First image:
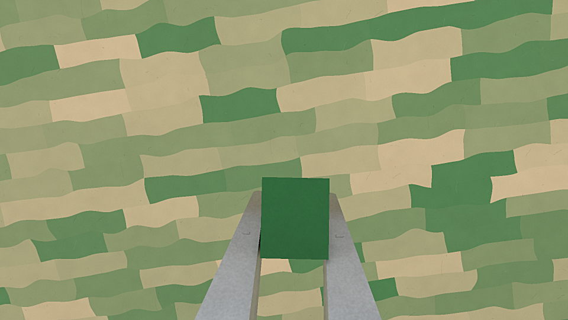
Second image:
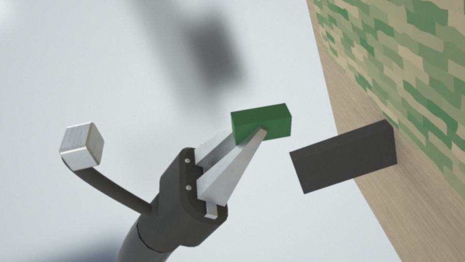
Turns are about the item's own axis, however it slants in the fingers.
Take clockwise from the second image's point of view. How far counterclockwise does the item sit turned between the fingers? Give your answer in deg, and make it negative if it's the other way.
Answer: 2.2

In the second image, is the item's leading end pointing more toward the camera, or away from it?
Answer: Toward
